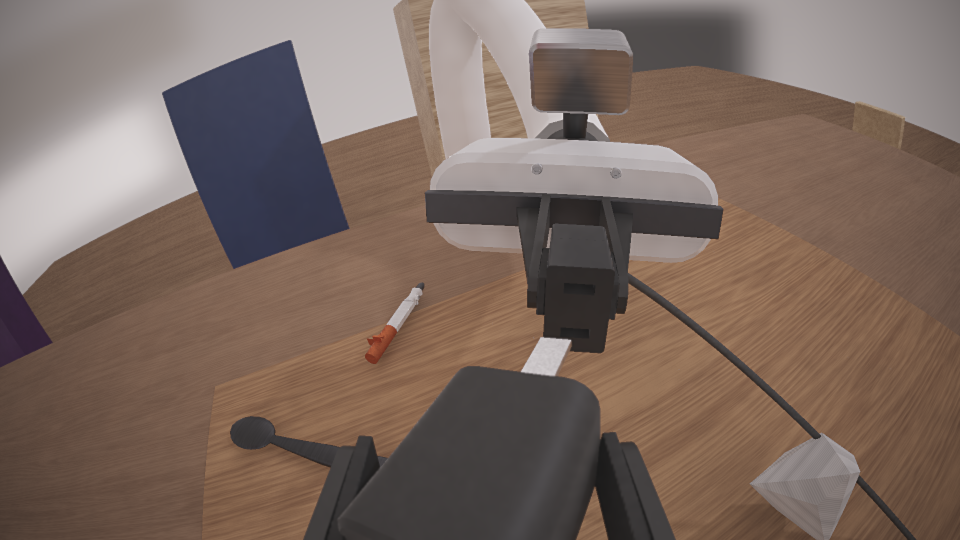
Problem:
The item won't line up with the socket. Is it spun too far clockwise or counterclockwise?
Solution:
It's spun 9° too far counterclockwise.
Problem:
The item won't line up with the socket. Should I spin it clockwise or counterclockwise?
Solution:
Spin it 9° clockwise.
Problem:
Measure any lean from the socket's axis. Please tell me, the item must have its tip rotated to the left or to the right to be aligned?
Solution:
To the left.
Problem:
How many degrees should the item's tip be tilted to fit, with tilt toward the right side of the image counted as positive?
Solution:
-14°
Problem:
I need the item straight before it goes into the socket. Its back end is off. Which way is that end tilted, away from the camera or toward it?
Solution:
Away from the camera.
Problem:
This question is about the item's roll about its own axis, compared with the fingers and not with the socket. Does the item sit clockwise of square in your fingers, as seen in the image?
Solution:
No
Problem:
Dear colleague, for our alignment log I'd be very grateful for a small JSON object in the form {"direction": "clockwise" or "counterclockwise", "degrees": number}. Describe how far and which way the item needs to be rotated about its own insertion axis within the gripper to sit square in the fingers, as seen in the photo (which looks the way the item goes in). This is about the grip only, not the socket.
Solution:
{"direction": "clockwise", "degrees": 10}
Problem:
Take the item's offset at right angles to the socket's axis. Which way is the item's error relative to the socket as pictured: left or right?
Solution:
Left
